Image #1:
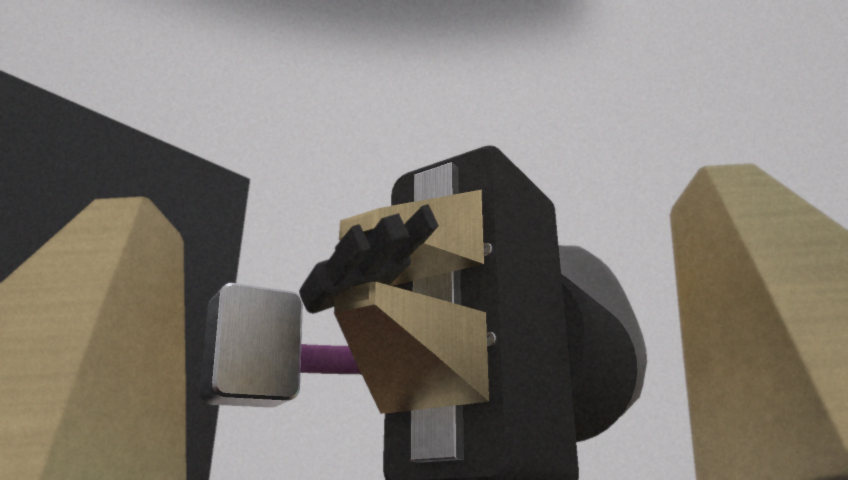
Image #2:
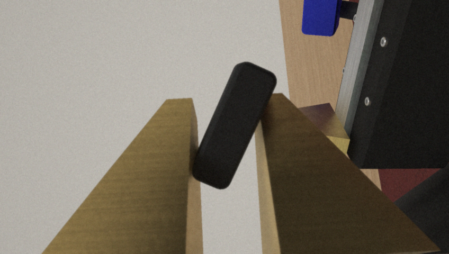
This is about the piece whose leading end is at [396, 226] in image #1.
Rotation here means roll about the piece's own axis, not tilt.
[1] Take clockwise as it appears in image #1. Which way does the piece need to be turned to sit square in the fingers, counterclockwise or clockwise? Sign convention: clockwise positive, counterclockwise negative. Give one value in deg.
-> +27.0
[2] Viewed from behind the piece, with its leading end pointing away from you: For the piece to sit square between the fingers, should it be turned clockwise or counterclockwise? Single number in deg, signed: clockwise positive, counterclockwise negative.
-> -27.0
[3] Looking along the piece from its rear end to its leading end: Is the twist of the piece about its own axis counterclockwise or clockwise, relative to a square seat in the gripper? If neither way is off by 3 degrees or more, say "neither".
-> Clockwise
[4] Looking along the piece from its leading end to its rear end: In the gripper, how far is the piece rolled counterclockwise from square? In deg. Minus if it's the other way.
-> +27.0
